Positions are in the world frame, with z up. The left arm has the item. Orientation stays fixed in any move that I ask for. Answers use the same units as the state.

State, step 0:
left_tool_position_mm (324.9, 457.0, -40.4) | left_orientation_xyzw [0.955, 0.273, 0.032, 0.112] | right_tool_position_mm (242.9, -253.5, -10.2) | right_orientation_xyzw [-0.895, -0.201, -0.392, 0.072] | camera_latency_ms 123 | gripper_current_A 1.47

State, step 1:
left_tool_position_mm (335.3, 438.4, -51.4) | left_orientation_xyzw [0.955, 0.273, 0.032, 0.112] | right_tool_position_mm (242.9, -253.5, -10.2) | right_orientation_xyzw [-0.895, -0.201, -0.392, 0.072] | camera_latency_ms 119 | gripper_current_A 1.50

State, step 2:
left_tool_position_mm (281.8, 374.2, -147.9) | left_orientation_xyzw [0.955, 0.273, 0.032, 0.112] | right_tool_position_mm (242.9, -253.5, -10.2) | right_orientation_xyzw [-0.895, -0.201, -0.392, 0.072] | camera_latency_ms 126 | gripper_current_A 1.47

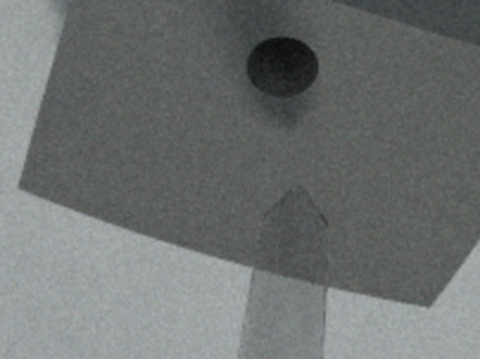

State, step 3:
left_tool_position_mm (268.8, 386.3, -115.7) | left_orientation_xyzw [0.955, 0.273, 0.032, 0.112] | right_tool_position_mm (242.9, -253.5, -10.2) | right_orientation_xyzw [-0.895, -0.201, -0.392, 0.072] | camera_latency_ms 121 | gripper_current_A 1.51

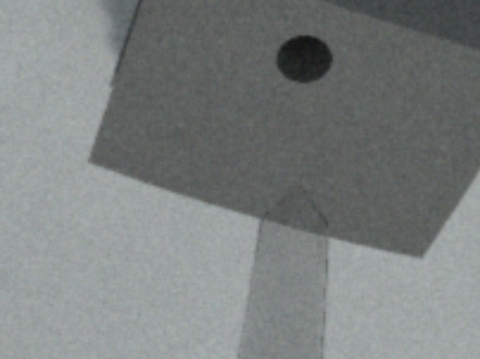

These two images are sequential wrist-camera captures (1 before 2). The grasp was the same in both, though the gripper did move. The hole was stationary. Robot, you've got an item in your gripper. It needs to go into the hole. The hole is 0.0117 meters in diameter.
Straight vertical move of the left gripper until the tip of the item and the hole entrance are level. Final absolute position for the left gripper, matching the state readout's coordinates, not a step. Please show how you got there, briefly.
Now at (268.8, 386.3, -115.7)
Move by (0.0, 0.0, -42.2)
x: 268.8 + 0.0 = 268.8
y: 386.3 + 0.0 = 386.3
z: -115.7 - 42.2 = -157.9
Answer: (268.8, 386.3, -157.9)
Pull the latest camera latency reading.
121 ms
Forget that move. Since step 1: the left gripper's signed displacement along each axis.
(-66.5, -52.1, -64.3)
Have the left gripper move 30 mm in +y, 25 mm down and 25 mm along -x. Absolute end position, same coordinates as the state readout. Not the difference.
(243.8, 416.3, -140.7)
